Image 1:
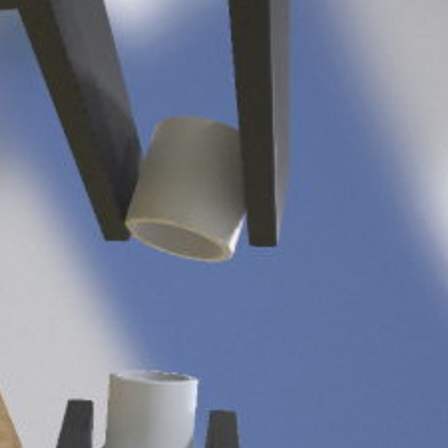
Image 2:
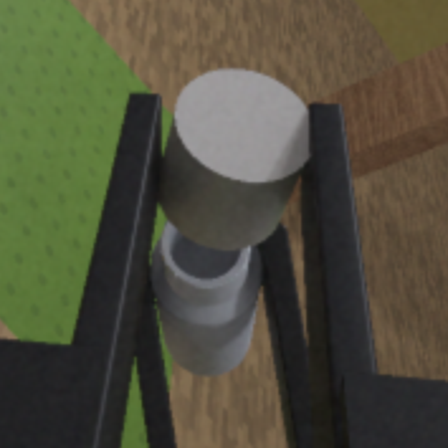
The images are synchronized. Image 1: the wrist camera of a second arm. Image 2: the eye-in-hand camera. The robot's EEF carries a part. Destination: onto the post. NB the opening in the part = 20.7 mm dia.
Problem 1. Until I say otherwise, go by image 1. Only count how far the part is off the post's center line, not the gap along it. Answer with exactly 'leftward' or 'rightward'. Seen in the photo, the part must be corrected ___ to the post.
leftward
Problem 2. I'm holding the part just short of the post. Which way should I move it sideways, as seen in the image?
Left.
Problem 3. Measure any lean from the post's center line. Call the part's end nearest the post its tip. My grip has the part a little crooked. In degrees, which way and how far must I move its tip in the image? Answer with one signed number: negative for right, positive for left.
-13°
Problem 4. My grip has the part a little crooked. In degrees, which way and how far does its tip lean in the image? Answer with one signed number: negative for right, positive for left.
13°
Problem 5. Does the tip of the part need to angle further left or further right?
Further right
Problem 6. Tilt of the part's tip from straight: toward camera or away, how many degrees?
Toward, 12°
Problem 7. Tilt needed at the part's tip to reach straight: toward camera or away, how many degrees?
Away, 12°
